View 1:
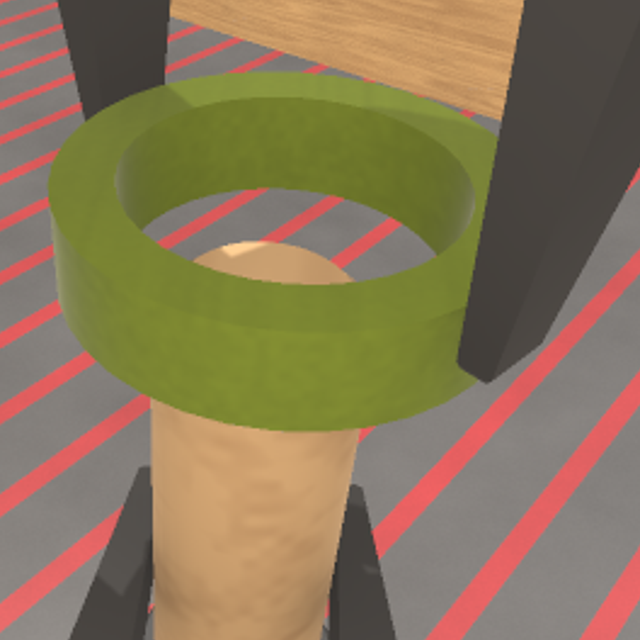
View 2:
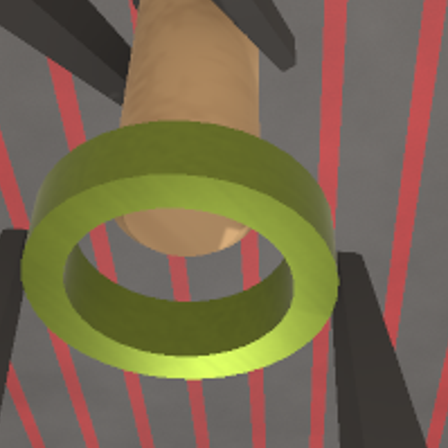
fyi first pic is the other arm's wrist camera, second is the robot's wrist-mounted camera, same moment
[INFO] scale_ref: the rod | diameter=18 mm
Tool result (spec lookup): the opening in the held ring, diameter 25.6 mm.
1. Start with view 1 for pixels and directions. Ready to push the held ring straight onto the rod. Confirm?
Yes. It's lined up and straight, so guide it straight on.
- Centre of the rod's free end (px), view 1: (265, 293)
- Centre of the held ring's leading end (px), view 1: (284, 275)
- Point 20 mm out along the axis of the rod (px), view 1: (287, 38)
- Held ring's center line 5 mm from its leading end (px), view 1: (289, 219)
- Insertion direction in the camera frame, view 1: [-0.02, 0.73, 0.68]
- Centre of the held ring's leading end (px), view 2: (181, 233)
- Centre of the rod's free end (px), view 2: (182, 216)
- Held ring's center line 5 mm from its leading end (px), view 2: (179, 265)
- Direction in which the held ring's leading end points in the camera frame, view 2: [0.08, -0.70, 0.71]
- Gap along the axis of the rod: 0.8 mm
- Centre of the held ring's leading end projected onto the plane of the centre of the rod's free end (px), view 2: (181, 228)
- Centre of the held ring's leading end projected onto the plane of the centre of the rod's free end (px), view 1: (283, 283)
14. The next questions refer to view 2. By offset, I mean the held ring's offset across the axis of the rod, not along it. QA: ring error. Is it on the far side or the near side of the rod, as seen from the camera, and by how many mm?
Far side, 1.9 mm
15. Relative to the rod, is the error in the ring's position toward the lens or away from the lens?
Away from the lens
